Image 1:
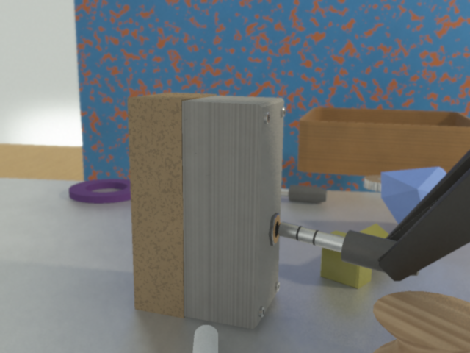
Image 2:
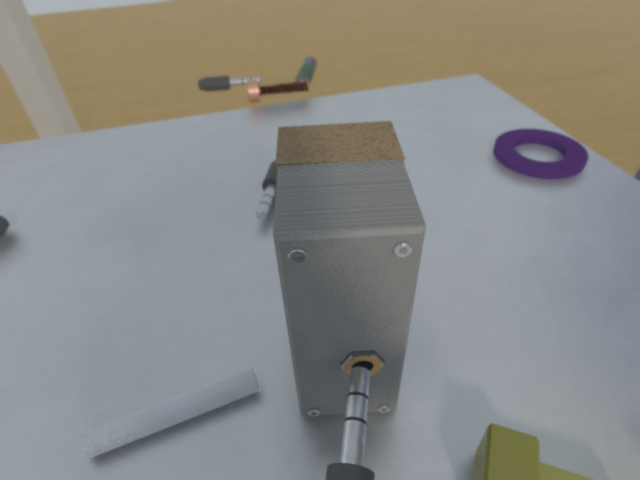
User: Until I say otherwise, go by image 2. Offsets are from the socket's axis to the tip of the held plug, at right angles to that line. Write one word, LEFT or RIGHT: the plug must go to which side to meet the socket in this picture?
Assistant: RIGHT
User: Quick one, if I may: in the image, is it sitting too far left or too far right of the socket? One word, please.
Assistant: left
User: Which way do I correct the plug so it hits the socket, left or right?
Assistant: right
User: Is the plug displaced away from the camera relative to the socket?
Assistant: No
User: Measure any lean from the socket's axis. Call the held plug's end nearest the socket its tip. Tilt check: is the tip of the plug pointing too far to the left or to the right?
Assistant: right
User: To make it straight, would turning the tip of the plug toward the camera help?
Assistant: No
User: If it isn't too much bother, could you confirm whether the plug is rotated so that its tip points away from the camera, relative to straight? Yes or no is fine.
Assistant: No
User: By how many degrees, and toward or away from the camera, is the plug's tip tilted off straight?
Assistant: 3 degrees, toward the camera.
